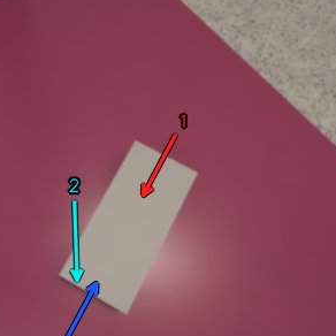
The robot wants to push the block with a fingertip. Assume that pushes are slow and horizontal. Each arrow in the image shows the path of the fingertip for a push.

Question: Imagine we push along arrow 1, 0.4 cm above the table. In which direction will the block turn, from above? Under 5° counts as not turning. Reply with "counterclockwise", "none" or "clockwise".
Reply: none
